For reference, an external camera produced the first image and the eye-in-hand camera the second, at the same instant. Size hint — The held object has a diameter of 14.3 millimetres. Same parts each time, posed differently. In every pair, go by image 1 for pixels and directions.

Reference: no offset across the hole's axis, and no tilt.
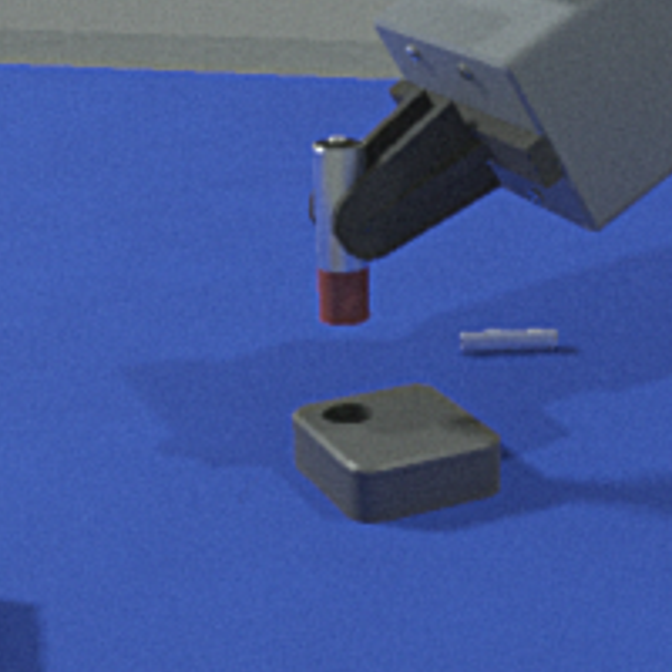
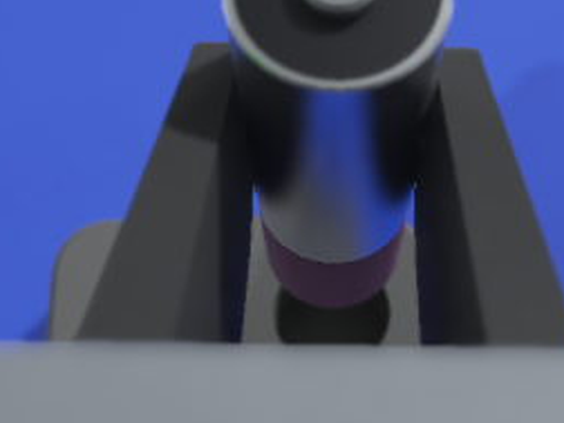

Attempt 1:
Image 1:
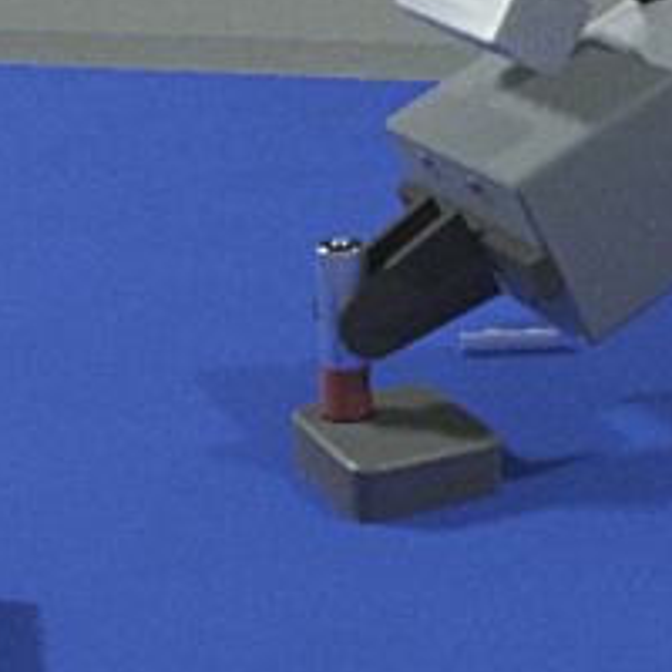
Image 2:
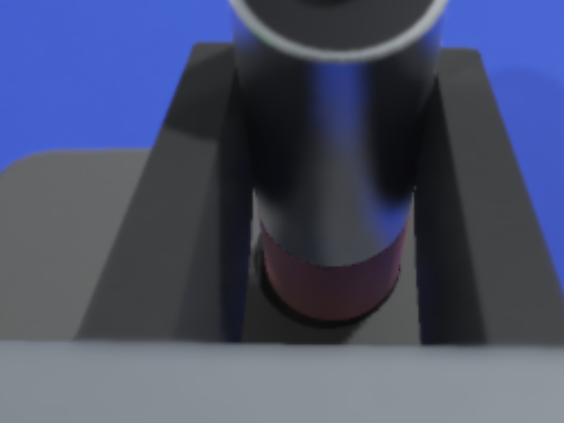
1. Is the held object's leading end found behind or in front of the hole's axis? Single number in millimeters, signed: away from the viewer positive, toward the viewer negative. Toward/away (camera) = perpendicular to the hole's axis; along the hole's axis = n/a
0.5
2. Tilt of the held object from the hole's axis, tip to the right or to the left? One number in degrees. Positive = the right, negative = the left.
0
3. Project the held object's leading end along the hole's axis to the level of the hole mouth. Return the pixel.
(347, 412)
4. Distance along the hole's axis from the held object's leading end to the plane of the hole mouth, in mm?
0.2 mm

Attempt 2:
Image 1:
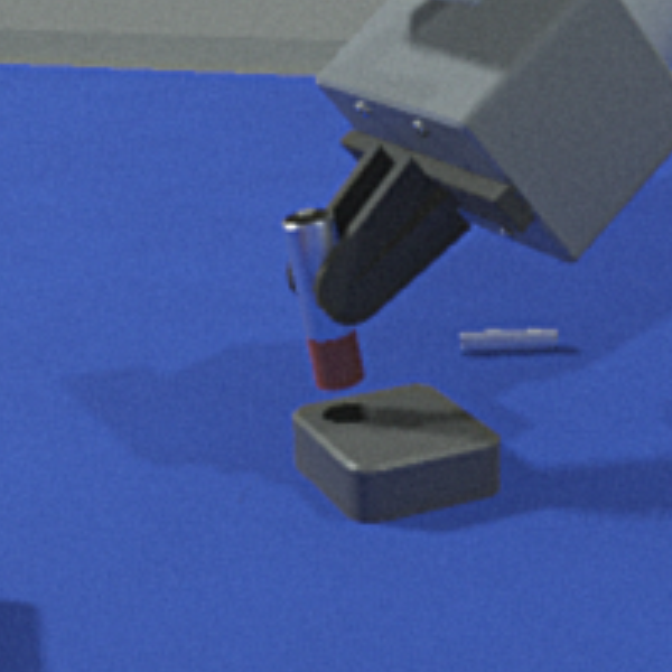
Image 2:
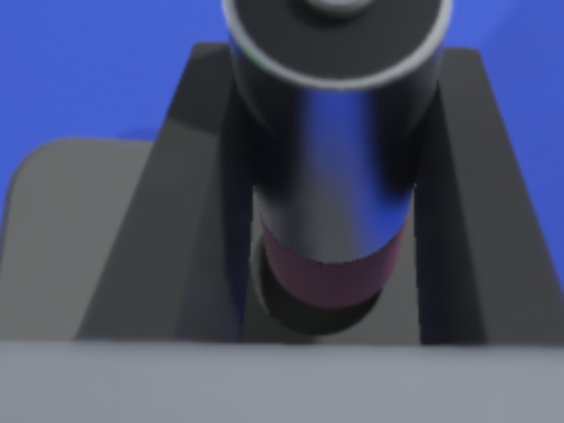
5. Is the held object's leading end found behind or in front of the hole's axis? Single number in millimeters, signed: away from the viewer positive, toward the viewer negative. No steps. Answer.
1.1
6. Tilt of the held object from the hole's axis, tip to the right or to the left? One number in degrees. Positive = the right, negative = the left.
8
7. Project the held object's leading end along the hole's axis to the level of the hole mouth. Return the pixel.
(342, 412)
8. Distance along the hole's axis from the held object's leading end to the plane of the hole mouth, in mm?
9.6 mm

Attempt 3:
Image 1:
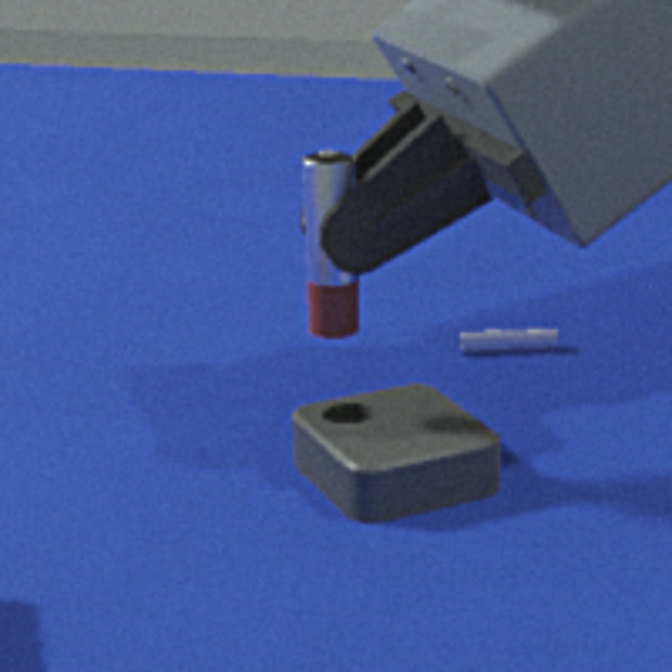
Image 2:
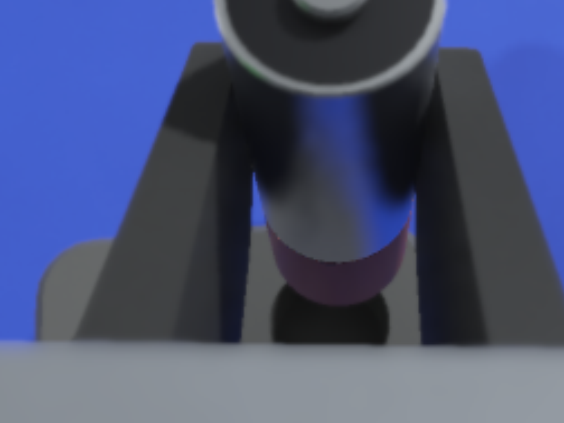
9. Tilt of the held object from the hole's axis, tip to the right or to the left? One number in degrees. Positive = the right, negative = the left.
0
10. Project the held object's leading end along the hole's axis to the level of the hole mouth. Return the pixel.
(338, 413)
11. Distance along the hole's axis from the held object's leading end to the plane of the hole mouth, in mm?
25.1 mm

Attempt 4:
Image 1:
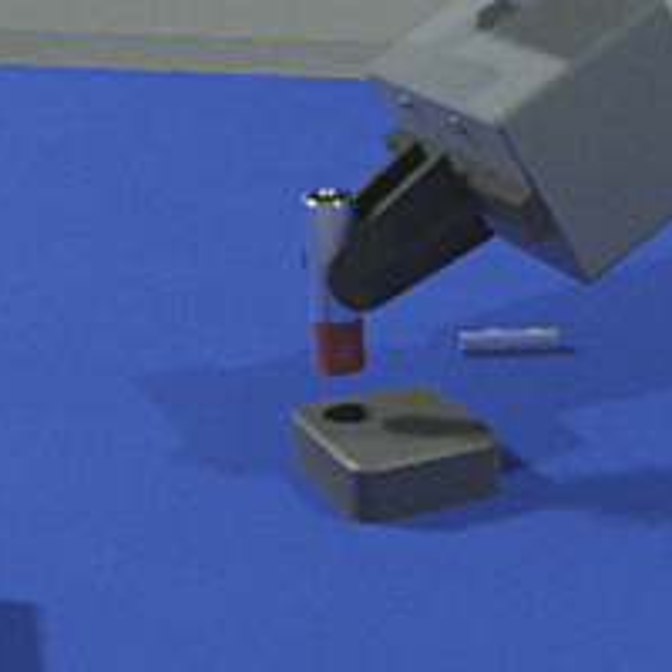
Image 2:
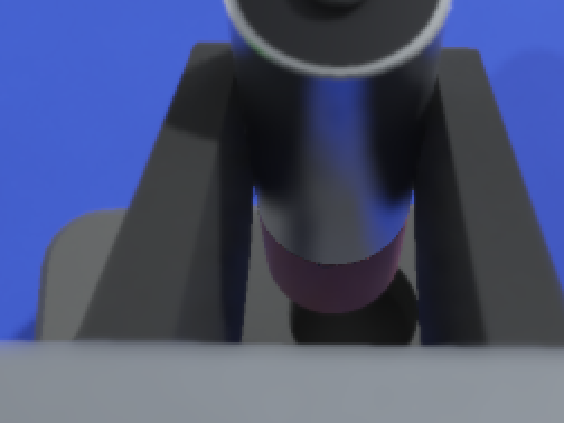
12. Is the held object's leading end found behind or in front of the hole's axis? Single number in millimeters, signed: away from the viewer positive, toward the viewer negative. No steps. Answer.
-3.3
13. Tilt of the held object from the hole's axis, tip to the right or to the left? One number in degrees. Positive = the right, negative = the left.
2
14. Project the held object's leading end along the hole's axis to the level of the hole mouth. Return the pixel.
(343, 418)
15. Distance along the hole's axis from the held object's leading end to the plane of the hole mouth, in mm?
15.3 mm
